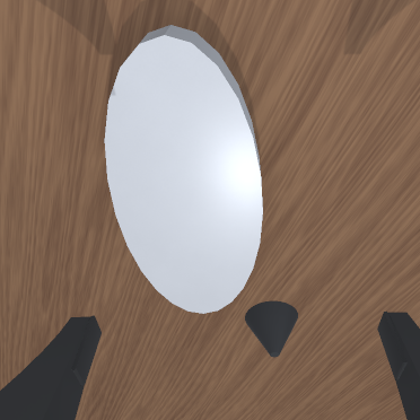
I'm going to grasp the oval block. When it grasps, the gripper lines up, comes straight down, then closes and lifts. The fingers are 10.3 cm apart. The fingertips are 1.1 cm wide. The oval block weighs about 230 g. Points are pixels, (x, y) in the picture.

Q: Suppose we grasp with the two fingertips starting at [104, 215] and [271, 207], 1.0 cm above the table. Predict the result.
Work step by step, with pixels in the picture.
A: Way in: clear.
The fingers overlap it by 1.0 cm from their tips.
Width at the pads: 8.5 cm
Once gripped, the pads press on it head-on.
Weight: about 230 g
Center of mass: [191, 203], 0.6 cm horizontally from the middle of where it's gripped
The pads can hold that.
Answer: It's held firmly, and lifts cleanly.
